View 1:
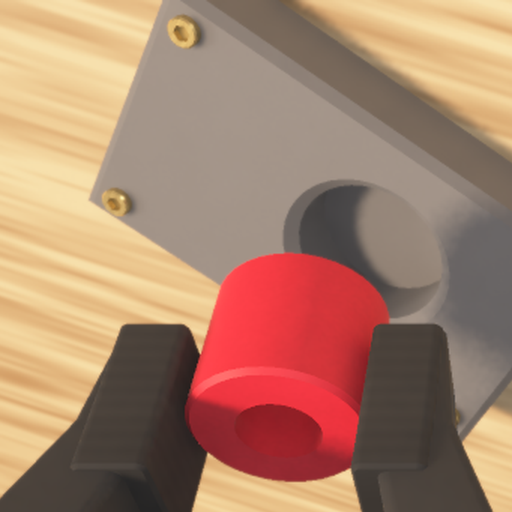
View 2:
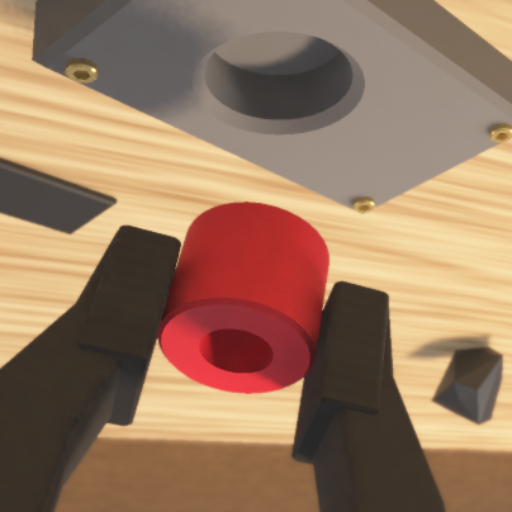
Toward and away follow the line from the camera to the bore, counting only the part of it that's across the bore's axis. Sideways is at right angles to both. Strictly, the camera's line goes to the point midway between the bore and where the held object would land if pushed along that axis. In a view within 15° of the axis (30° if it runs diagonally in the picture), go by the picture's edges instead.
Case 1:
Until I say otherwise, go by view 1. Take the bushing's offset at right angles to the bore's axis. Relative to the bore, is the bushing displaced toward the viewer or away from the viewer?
Toward the viewer

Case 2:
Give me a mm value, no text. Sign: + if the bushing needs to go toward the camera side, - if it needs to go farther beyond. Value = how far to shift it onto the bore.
-8.7

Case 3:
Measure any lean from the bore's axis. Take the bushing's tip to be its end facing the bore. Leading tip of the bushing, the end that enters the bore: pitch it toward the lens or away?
Away

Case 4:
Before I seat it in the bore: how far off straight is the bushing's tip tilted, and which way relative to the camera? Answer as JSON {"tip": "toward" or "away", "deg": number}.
{"tip": "toward", "deg": 2}

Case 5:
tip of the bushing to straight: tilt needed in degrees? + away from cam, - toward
+2°

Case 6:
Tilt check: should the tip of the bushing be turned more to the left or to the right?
right

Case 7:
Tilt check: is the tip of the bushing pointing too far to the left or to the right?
left

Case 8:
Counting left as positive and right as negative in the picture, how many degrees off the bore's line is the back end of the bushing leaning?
-19°
